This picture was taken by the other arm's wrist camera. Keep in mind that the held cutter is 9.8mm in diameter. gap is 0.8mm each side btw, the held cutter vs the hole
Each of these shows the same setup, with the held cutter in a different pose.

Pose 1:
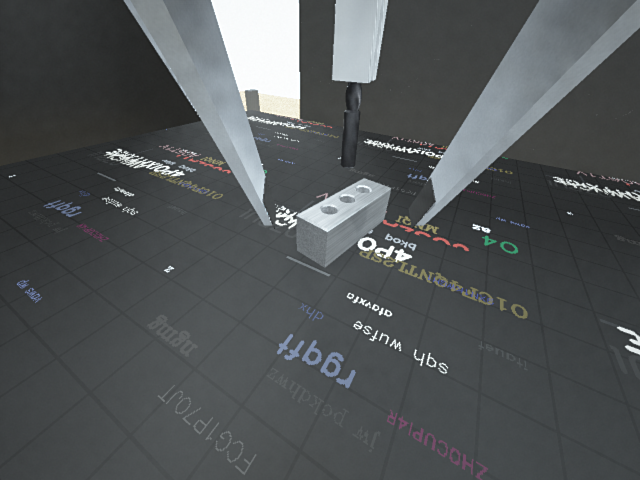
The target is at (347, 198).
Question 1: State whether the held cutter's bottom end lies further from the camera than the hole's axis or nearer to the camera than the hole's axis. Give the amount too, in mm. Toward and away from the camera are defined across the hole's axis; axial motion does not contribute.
0.6 mm further

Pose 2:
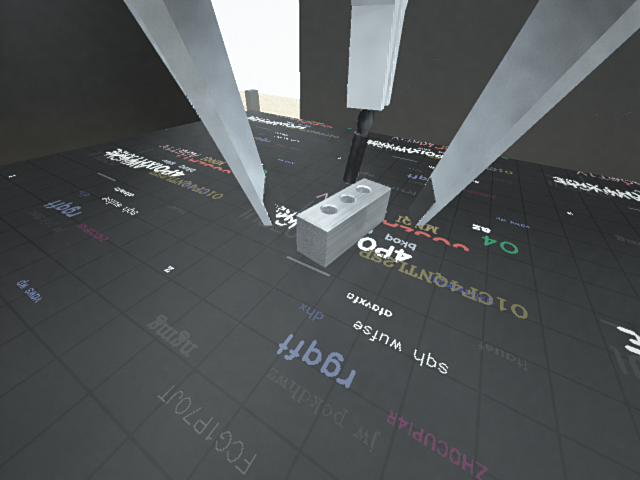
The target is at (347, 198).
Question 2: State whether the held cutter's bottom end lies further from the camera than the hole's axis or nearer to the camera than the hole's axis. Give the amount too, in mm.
2.8 mm further

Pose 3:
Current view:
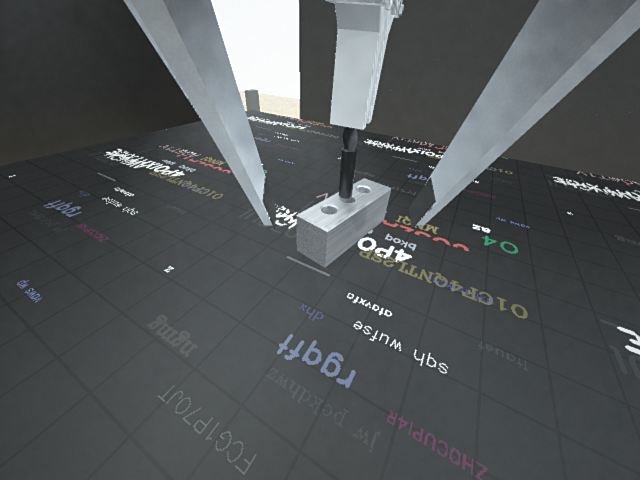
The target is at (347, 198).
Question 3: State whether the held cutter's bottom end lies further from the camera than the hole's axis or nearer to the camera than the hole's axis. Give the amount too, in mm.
1.4 mm nearer

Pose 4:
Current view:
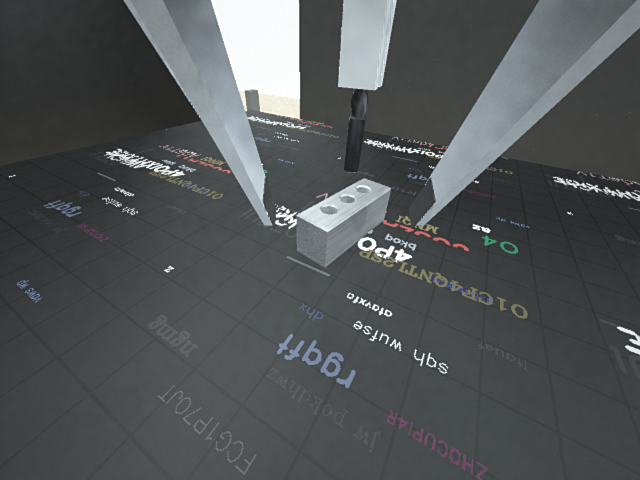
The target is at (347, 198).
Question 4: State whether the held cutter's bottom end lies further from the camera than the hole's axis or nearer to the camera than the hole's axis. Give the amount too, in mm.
0.0 mm

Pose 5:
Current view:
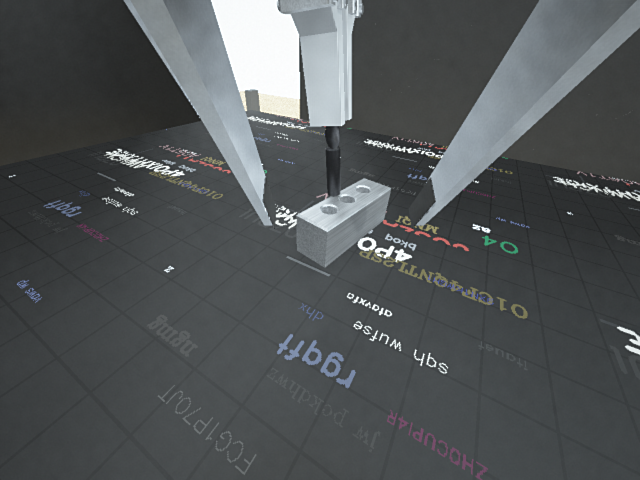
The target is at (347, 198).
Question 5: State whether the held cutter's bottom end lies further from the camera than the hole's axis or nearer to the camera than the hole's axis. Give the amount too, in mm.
2.3 mm further

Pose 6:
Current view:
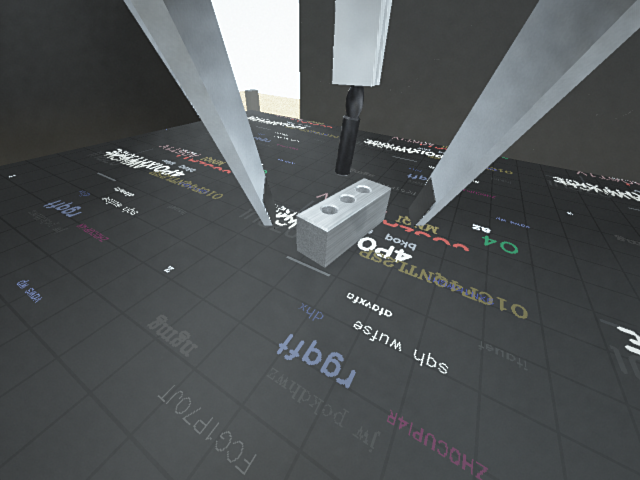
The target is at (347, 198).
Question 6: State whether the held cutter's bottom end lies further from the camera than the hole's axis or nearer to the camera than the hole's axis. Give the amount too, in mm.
10.3 mm nearer

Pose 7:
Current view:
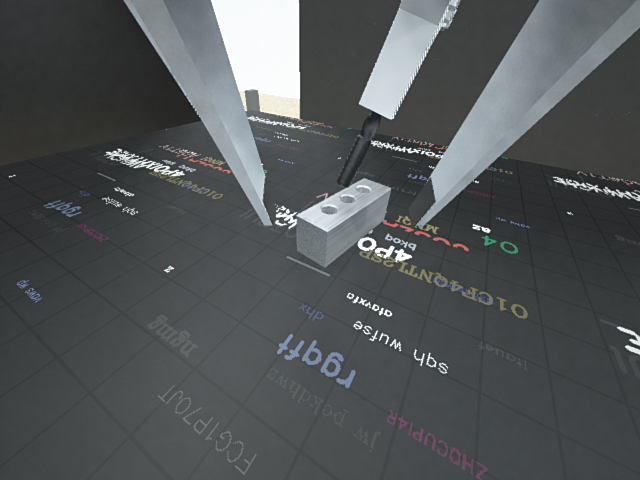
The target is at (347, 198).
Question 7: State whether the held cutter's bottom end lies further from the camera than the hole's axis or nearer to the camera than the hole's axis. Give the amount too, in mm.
2.5 mm nearer

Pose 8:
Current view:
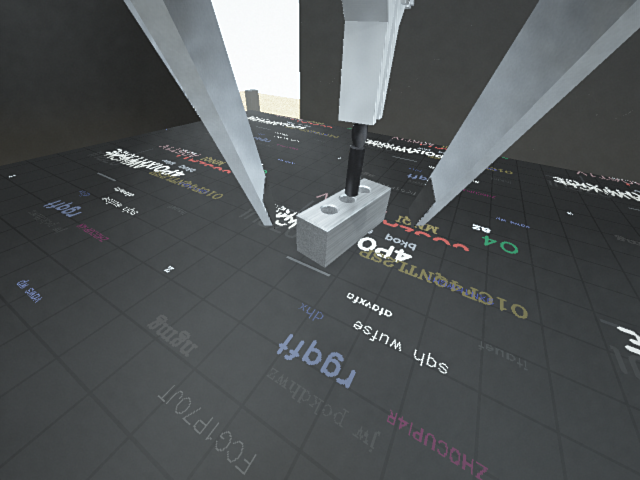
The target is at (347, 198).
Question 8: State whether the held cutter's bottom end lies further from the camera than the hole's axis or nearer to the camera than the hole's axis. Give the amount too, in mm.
3.8 mm nearer
